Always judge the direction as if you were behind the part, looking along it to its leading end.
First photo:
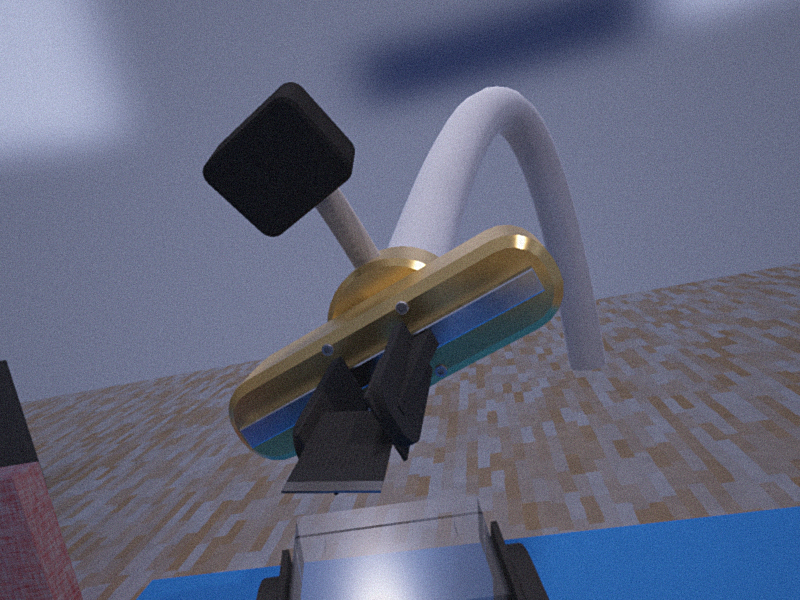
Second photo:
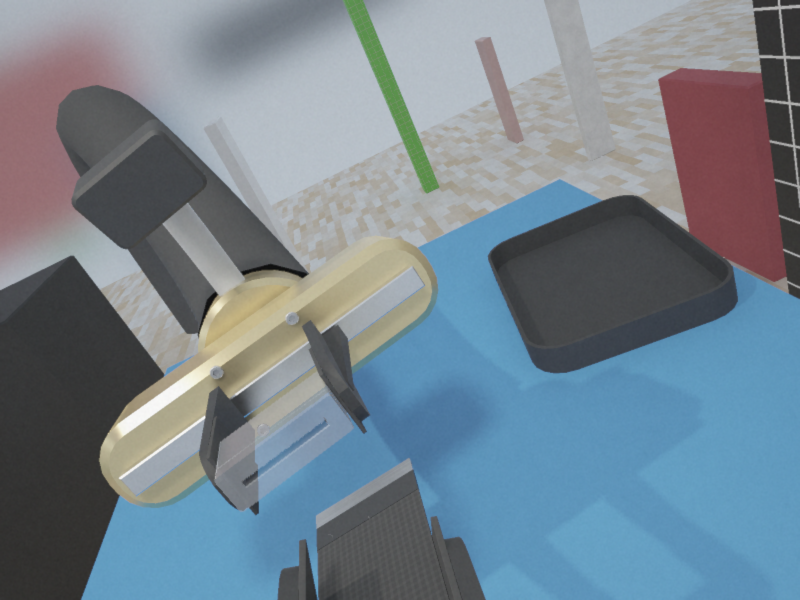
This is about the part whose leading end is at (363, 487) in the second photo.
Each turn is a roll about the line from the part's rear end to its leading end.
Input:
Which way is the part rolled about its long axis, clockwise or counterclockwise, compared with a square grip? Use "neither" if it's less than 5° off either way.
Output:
counterclockwise

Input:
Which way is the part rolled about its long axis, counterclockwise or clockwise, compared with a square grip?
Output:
counterclockwise
